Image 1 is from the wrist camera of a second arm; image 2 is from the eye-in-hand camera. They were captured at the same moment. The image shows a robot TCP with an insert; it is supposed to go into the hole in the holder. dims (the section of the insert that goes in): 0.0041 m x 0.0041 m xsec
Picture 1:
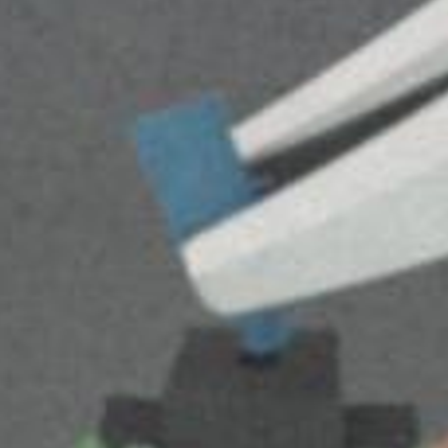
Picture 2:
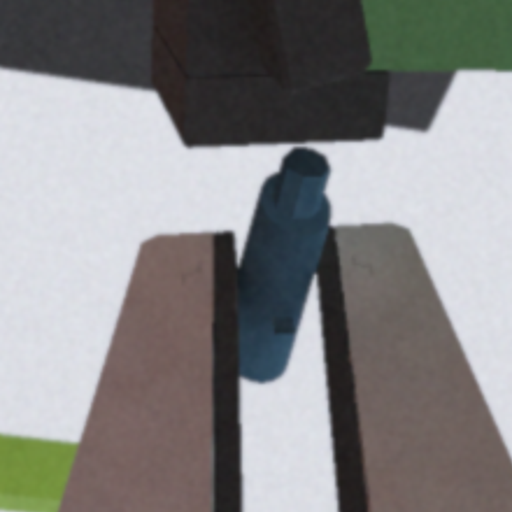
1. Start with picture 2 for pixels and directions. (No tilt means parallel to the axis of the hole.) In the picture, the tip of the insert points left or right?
right
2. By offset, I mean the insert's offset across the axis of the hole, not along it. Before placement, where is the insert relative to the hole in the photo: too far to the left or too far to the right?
It's too far to the right.
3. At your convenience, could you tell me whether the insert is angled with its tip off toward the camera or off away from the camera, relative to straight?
Toward
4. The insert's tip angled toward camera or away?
toward
